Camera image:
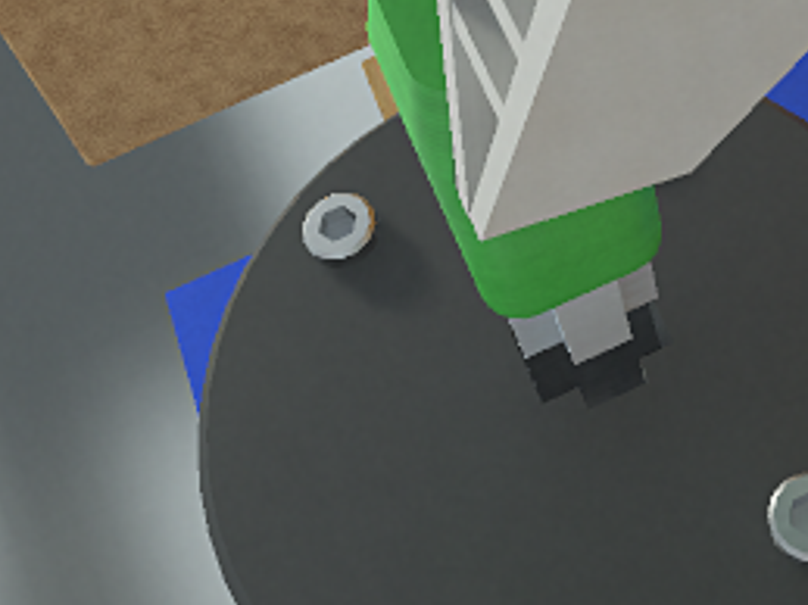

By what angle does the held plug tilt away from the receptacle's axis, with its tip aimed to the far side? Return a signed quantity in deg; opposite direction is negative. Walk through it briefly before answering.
If it were straight, the held plug would be seen about 28° from end-on
It's seen about 23° from end-on
Its tail end leans 28 - 23 = 5° to the near side, so its tip points to the far side
Answer: 5
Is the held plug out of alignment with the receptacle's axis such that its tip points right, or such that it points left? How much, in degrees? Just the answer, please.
1 degree left
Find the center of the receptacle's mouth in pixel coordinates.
(591,337)
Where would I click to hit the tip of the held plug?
(576,293)
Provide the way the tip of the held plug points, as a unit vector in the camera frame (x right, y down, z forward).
[0.15, 0.54, 0.82]
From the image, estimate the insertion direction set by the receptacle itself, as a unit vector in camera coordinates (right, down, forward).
[0.19, 0.61, 0.77]
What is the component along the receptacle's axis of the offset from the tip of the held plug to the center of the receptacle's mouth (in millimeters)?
8.3
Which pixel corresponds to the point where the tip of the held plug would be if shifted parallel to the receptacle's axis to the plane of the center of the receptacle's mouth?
(592,337)
